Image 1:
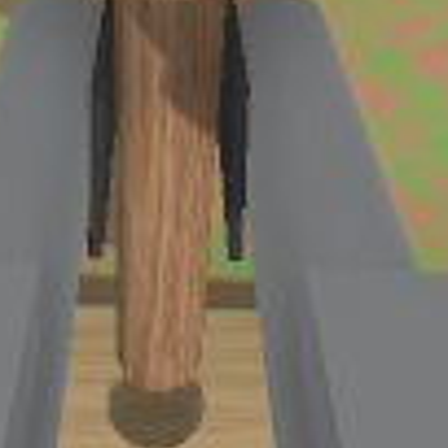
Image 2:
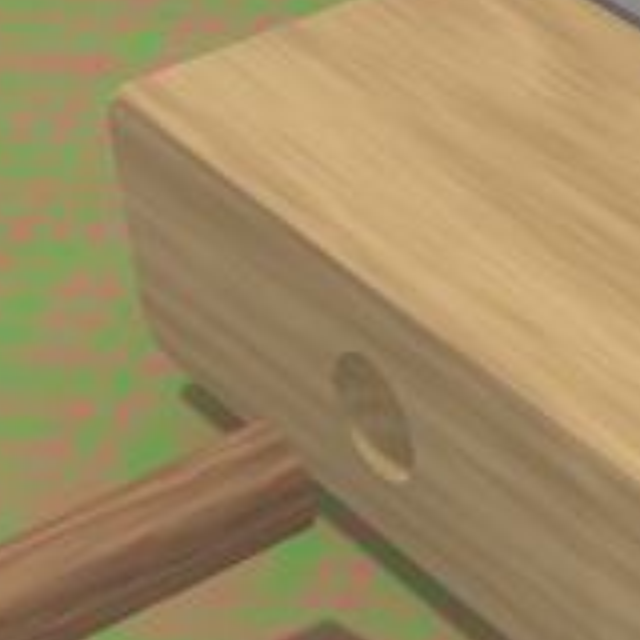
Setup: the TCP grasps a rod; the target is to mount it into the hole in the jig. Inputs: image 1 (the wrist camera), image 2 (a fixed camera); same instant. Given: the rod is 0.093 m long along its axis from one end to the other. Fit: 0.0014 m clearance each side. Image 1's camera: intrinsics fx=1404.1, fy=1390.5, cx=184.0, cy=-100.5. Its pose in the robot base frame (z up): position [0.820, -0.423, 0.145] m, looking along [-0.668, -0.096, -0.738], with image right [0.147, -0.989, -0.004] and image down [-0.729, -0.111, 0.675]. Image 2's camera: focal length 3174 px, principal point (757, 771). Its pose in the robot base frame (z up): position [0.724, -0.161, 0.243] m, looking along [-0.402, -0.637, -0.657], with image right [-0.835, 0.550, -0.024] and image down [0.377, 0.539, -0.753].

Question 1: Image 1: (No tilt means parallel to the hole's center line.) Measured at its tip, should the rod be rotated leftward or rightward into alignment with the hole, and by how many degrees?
Leftward, 2°
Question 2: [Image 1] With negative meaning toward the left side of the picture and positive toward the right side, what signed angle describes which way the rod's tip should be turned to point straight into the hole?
-2°
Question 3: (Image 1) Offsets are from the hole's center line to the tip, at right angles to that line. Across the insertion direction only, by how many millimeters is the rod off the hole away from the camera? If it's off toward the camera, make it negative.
+2 mm
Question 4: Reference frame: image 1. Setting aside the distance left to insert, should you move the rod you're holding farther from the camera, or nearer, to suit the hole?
Nearer
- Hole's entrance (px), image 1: (155, 403)
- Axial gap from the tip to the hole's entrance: 13 mm
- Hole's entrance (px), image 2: (373, 417)
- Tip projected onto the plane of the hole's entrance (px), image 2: (375, 433)
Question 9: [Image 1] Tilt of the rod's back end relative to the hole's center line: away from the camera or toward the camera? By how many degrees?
0°
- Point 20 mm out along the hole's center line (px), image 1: (160, 343)
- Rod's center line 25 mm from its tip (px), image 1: (161, 268)
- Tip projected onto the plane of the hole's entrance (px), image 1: (156, 390)
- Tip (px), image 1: (159, 352)
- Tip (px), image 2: (283, 474)
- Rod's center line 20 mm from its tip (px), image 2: (138, 544)
